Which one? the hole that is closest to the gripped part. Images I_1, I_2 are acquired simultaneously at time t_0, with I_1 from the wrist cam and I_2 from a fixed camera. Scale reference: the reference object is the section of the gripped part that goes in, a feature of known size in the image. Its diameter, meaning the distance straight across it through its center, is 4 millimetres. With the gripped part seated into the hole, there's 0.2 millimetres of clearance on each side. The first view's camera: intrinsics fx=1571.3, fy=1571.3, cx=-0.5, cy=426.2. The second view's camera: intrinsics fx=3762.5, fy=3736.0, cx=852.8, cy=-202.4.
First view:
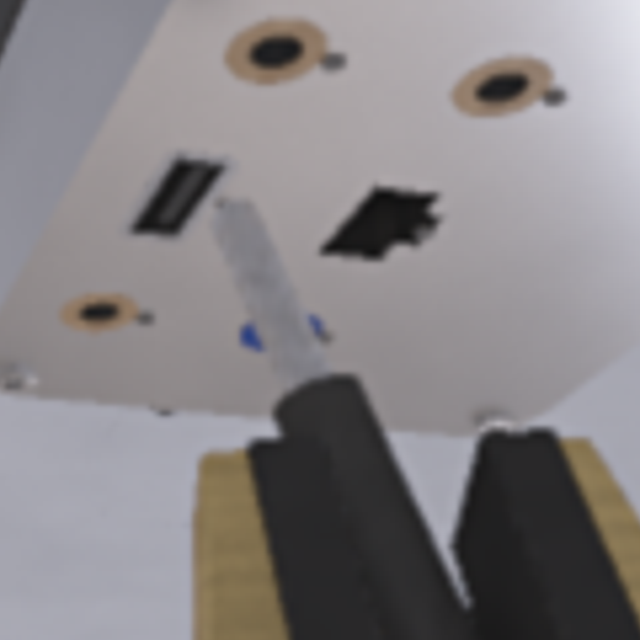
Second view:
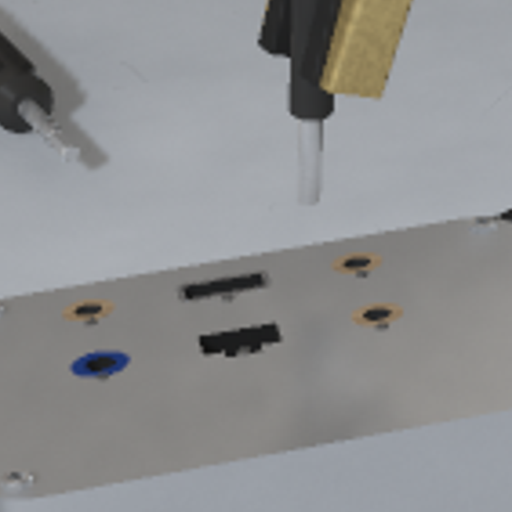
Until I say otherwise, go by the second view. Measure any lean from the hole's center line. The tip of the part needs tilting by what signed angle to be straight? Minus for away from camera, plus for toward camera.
+13°

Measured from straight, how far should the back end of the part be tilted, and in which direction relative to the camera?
13°, away from the camera

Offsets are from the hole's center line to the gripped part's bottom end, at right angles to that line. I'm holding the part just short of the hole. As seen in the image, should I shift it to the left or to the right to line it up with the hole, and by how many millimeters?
To the right, 7 mm

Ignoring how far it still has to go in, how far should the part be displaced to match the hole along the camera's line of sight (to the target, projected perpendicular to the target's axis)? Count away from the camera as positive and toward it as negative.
-2 mm

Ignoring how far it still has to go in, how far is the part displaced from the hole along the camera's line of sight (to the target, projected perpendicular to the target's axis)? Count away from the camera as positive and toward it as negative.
+2 mm

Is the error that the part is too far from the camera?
Yes

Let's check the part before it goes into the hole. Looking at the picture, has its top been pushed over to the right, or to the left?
Right
